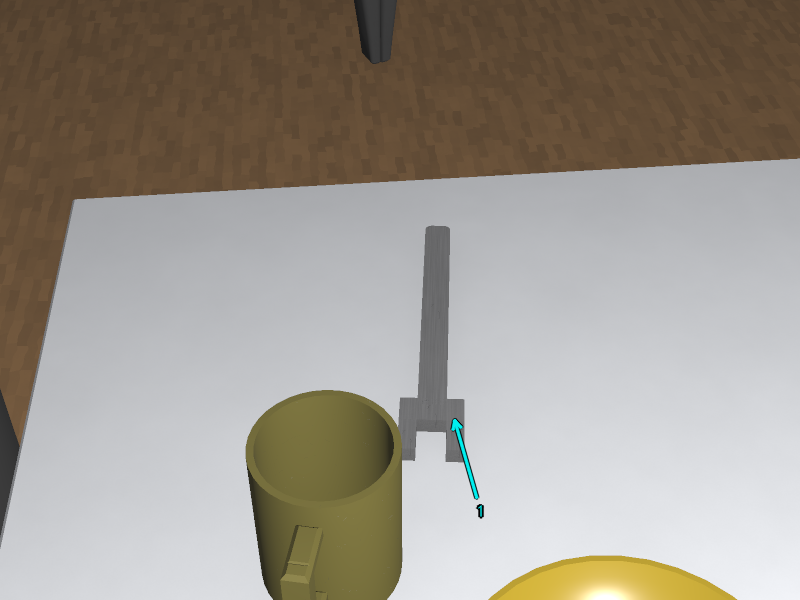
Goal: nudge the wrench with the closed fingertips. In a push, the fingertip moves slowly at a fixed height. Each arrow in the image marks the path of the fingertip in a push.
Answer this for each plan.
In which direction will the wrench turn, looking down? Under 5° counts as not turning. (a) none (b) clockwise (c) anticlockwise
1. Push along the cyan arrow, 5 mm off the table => a
